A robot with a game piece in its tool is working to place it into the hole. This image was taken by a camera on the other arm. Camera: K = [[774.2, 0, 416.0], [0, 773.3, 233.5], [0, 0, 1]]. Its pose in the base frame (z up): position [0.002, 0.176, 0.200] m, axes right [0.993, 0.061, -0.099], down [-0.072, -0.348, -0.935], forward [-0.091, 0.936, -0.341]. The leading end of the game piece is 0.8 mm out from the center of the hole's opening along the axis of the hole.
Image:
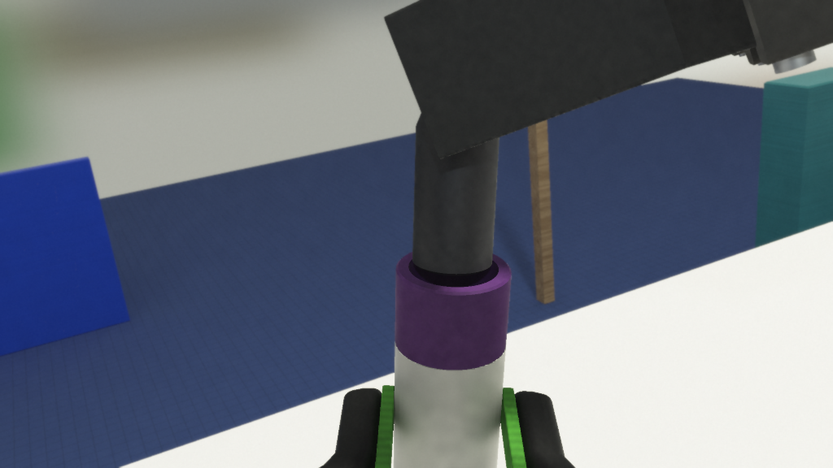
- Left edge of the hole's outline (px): (408, 265)
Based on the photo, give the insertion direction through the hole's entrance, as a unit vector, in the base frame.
[-0.12, 0.03, -0.99]
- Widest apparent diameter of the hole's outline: 90 px
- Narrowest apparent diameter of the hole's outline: 38 px
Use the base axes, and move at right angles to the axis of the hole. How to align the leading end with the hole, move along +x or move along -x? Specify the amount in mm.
0.3 mm +x
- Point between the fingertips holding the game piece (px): (437, 80)
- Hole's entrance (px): (453, 267)
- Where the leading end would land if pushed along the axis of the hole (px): (451, 267)
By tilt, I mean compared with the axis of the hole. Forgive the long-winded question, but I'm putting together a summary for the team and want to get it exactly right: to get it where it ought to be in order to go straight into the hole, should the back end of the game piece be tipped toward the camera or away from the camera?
Toward
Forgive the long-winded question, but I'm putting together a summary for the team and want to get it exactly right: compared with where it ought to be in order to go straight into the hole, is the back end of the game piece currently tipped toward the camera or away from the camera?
Away
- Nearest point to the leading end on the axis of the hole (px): (453, 263)
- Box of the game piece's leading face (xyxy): [415, 252, 488, 275]
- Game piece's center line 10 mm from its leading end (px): (454, 208)
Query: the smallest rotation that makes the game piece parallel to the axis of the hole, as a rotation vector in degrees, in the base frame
[6, 0, -1]
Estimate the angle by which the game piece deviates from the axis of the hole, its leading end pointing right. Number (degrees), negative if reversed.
0
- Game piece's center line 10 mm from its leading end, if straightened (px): (454, 210)
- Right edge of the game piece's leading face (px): (489, 265)
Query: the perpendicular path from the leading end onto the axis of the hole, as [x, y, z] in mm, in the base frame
[0.3, 0.1, 0.0]
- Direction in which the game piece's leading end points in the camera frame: [-0.03, 0.96, 0.28]
